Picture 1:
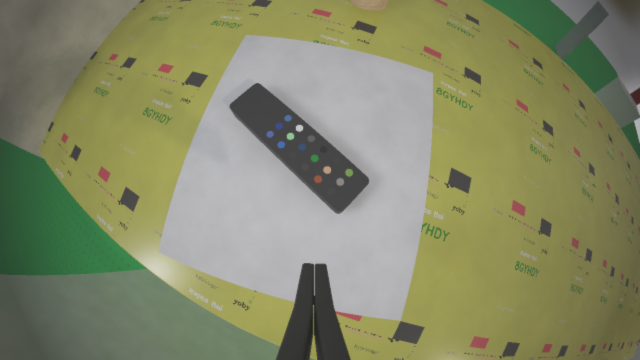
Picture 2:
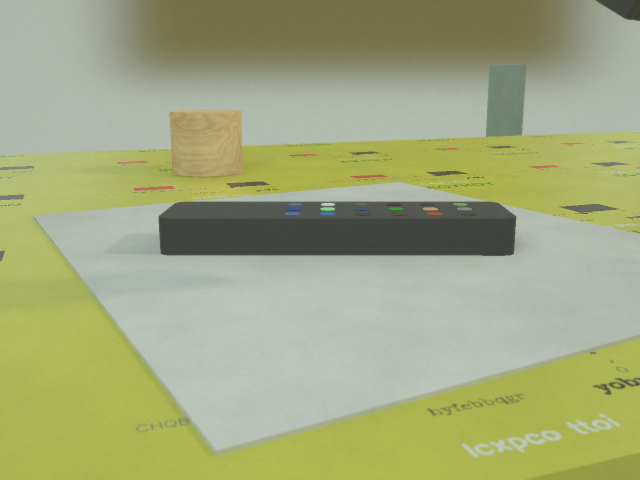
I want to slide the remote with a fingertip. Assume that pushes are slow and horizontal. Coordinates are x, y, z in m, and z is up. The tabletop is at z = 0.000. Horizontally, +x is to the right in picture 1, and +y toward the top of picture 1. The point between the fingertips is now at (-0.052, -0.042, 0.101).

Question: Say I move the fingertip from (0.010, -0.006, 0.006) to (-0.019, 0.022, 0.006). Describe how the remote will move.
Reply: It slides along with almost no turn.
